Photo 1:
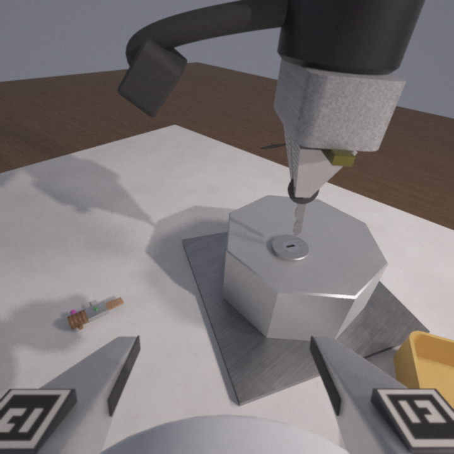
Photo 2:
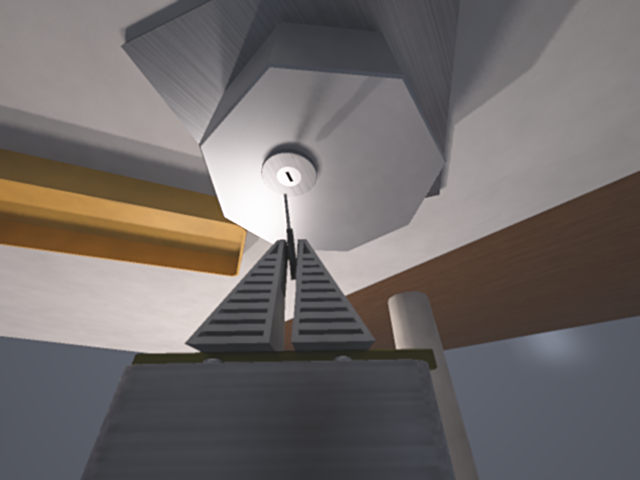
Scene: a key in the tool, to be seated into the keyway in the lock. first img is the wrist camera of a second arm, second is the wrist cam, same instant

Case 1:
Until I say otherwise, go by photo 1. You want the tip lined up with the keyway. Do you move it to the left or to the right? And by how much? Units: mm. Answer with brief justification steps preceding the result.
Tip at [295, 235], keyway at [290, 246]
Gap along the axis ≈ 12.9 mm
Pushed straight in, it lands at [292, 247]
Its miss has a component of 2.2 px to the right
Scale that way ≈ 1.26 px/mm
Offset = 2.2 / 1.26 = 1.7 mm
Answer: Left, 1.7 mm

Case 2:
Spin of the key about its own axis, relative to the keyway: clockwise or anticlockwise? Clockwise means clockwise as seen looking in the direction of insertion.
Clockwise

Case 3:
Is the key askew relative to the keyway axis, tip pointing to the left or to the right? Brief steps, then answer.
Tip at [295, 235]
30 mm back along its center line: [301, 199]
If it were straight, that would be at [304, 202]
The difference has a component of 3.3 px to the left
At about 1.41 px/mm, that's 3.3 / 1.41 = 2.3 mm
Its rear end leans asin(2.3 / 30) = 4° that way, so its tip points to the right
Answer: Right

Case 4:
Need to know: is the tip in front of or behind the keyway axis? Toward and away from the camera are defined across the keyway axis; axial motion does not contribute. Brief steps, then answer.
Photo 1: tip at [295, 235], keyway at [290, 246]
Photo 2: tip at [285, 194], keyway at [289, 176]
Let g be the gap along the axis, d the offset away from photo 1's camera, and s the offset to the right in photo 1
s ≈ 1.7 mm
In photo 1 it looks 9.5 mm out along the axis: 0.78 g + 0.63 d = 9.5
In photo 2 it looks -1.2 mm across the axis (right is positive): 0.98 d - 0.19 s = -1.2
Solving: g = 12.9 mm, d = -0.9 mm
Answer: In front

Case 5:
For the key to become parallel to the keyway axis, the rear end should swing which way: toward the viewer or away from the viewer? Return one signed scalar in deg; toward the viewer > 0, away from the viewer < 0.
7
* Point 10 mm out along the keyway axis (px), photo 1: [293, 236]
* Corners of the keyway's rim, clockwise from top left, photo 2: [284, 172], [288, 170], [294, 181], [290, 182]
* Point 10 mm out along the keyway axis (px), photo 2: [288, 189]
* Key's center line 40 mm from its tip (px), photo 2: [292, 257]
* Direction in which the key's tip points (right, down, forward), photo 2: [-0.16, -0.78, 0.60]
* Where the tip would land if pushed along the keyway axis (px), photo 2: [286, 178]
